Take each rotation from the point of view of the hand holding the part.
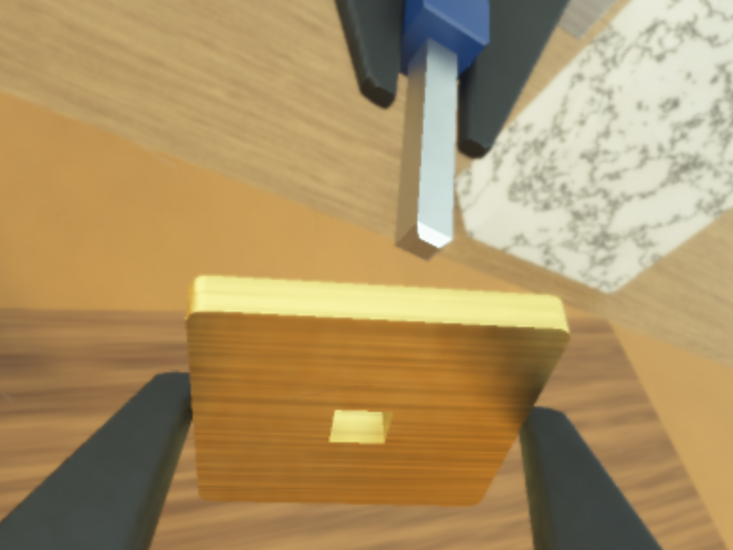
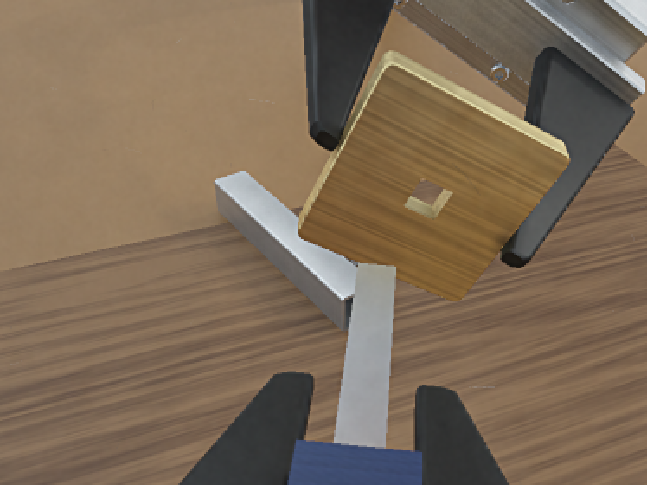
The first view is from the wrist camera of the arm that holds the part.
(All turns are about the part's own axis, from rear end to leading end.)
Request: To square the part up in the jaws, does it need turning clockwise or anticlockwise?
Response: anticlockwise

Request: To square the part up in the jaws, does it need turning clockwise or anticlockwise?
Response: anticlockwise
